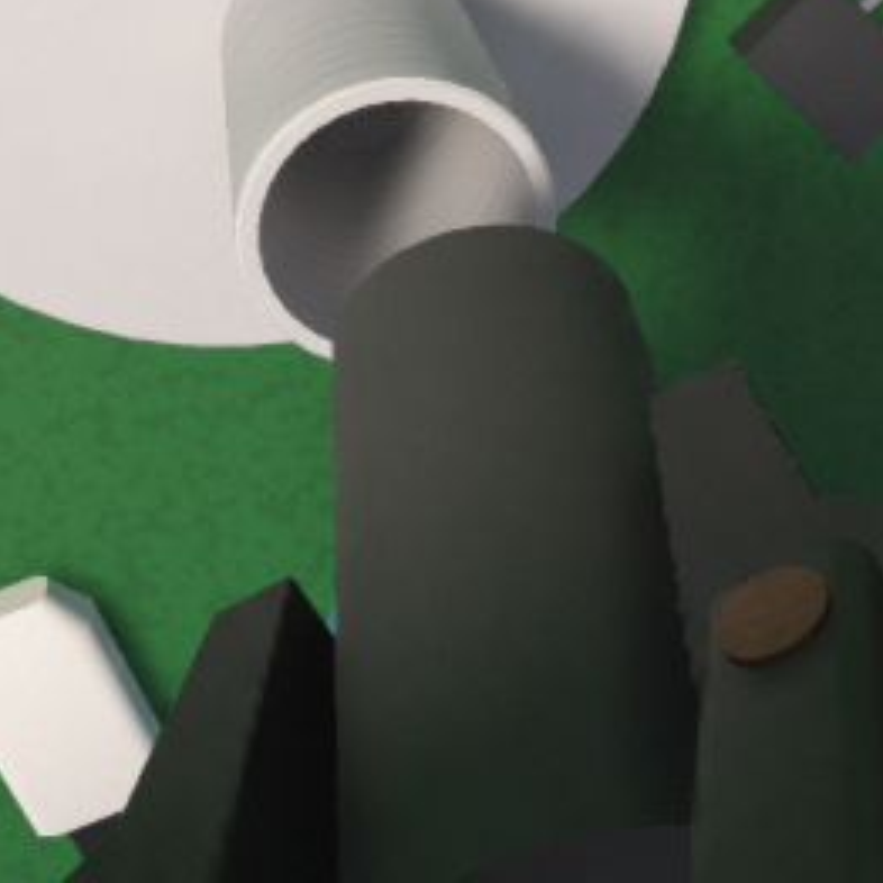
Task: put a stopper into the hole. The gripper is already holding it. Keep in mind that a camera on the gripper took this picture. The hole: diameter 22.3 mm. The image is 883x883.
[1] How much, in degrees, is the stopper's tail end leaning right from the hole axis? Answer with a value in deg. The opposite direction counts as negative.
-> -6.0
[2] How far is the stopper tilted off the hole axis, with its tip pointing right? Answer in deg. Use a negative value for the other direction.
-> 6.0
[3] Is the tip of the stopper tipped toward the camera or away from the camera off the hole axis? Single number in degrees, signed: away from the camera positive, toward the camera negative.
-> -10.1
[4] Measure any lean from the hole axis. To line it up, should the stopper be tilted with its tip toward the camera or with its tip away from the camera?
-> Tilt it 10.1° with its tip away from the camera.
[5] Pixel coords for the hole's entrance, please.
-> [400, 230]
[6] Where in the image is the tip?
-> [484, 345]
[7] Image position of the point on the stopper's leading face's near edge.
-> [445, 232]
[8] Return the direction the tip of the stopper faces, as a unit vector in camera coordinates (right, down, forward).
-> [-0.15, -0.53, 0.83]
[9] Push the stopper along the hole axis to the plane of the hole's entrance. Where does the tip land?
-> [438, 216]
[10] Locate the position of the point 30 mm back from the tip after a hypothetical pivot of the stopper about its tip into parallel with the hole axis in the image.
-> [597, 660]
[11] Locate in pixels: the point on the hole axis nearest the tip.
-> [439, 362]
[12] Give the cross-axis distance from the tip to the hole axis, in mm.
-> 3.2 mm
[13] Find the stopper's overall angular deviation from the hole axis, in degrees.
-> 11.7°
